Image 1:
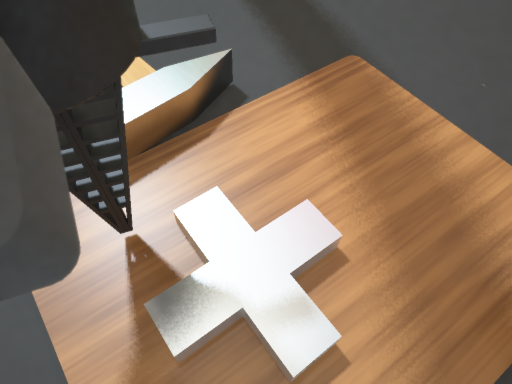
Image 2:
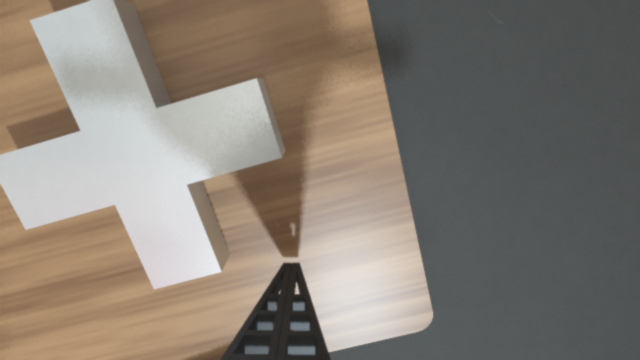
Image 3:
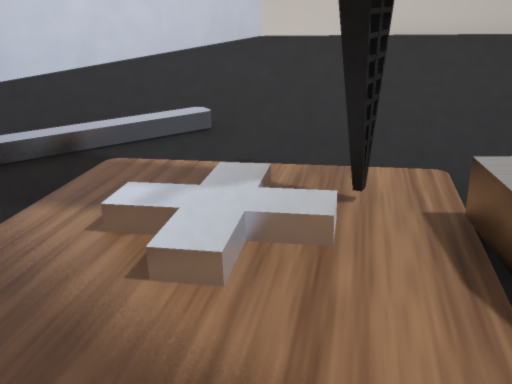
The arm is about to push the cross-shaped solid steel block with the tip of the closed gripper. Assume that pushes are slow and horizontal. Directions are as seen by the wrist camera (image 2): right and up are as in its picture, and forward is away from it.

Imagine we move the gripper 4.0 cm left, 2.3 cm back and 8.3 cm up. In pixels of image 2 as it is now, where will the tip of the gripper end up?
[174, 51]

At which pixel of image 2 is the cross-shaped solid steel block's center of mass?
[144, 154]

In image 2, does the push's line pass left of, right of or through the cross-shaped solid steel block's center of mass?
Right of it

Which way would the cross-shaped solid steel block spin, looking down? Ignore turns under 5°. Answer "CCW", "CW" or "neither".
CCW

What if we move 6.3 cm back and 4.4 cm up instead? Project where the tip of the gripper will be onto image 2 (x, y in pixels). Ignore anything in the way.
[269, 153]
